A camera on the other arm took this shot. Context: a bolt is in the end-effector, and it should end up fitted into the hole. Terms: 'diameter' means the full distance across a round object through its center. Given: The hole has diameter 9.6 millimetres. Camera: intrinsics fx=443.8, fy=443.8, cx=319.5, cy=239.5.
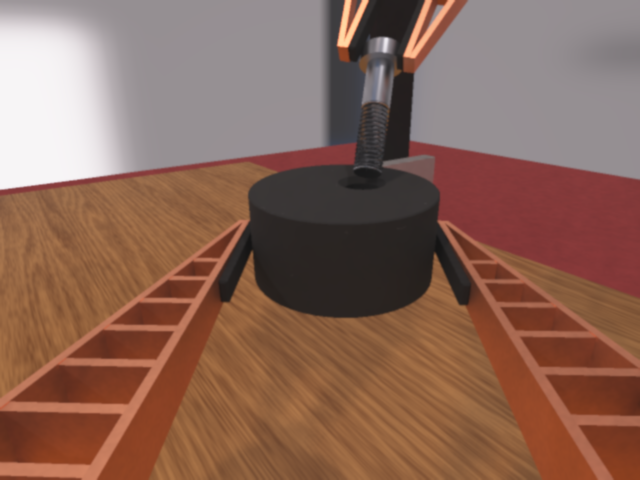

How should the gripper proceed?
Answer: Swing the bolt's tail end 5° left and 37° closer to the camera, pivoting on its tip. Shift the bolt 1.3 mm left. Then push it straight in.
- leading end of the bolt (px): (367, 173)
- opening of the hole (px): (361, 182)
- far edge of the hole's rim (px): (362, 177)
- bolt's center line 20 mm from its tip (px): (375, 105)
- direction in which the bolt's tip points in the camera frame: [-0.14, 0.97, -0.21]
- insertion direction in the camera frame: [0.01, 0.91, 0.41]
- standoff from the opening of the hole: 2.6 mm
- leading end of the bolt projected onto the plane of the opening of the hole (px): (366, 182)
